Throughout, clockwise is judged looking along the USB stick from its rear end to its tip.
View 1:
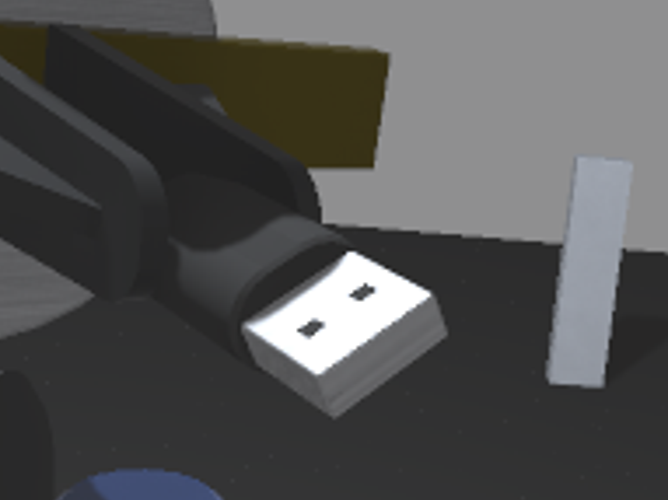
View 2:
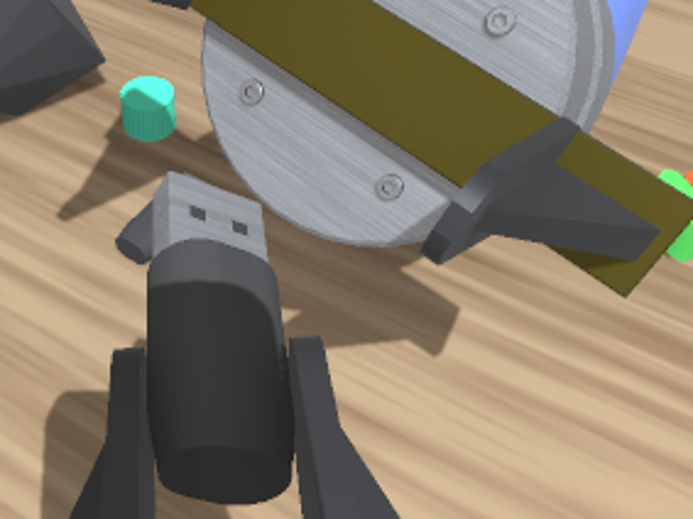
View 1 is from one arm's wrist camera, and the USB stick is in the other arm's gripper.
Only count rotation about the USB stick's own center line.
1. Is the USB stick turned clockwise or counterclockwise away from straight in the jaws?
Clockwise
